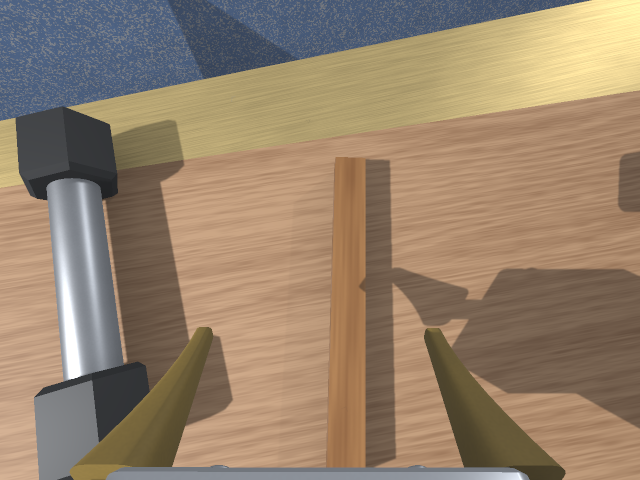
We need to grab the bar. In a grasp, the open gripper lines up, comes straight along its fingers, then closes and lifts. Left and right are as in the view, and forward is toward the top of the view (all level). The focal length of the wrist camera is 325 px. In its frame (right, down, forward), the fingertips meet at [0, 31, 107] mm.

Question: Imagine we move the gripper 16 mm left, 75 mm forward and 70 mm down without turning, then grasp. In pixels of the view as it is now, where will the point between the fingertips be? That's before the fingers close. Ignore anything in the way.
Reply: [291, 199]

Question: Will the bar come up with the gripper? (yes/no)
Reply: no

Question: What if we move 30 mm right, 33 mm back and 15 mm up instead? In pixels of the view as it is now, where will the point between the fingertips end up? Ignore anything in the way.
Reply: [433, 464]

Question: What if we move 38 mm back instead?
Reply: [318, 462]

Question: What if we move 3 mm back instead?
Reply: [318, 342]

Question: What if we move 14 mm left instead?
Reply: [276, 333]
